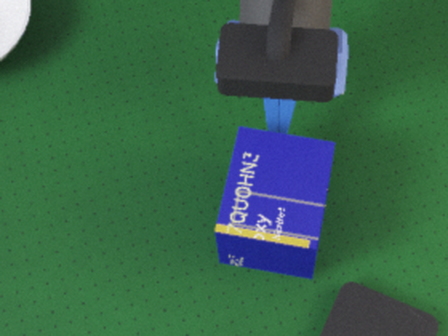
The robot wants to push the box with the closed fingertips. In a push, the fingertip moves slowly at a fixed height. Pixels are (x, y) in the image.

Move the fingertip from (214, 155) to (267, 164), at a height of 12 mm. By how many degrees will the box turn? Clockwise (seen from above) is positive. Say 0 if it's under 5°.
19
